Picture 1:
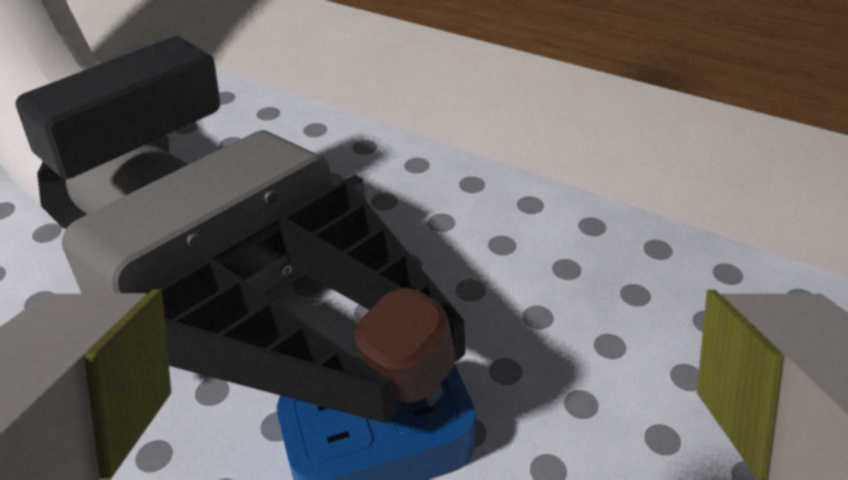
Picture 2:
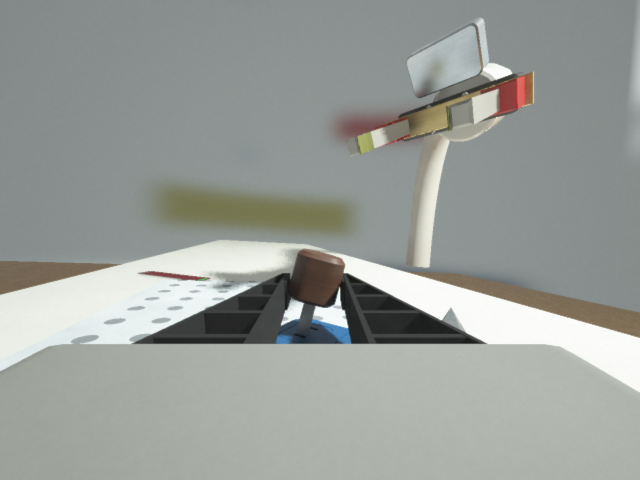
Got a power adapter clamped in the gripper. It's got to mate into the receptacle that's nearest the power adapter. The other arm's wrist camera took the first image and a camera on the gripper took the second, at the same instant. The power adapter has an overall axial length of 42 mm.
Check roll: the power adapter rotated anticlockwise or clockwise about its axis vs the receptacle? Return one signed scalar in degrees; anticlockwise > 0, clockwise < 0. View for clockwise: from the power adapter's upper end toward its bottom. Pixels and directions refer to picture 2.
29
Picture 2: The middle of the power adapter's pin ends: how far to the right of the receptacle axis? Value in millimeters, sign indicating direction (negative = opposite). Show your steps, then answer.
Bottom at [302, 328], receptacle at [306, 331]
Gap along the axis ≈ 1.6 mm
Pushed straight in, it lands at [302, 331]
Its miss has a component of 3.6 px to the left
Scale that way ≈ 1.85 px/mm
Offset = 3.6 / 1.85 = 1.9 mm
Answer: -1.9
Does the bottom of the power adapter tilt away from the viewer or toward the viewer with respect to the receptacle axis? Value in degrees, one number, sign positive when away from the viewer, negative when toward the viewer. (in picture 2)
1
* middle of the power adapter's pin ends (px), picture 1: [421, 389]
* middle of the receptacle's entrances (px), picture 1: [417, 396]
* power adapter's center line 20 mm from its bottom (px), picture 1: [411, 359]
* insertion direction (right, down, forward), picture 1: [0.00, 0.72, 0.70]
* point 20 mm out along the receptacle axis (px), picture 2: [308, 295]
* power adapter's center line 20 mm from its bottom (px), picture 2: [312, 293]
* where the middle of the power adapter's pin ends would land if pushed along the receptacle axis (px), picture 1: [421, 392]
